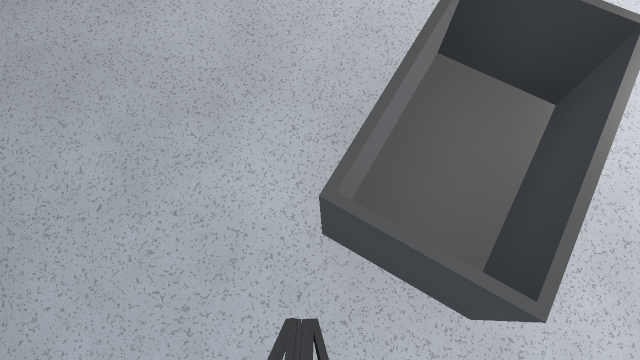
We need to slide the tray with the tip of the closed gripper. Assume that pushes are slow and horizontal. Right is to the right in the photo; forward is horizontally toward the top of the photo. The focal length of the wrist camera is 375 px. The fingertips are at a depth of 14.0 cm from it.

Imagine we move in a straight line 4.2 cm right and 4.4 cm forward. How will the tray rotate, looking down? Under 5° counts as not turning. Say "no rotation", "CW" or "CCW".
no rotation

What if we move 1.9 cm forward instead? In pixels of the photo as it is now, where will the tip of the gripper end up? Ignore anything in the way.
(302, 272)

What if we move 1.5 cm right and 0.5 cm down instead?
(341, 322)

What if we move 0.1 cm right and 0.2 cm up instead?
(305, 323)

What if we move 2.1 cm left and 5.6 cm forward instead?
(255, 181)
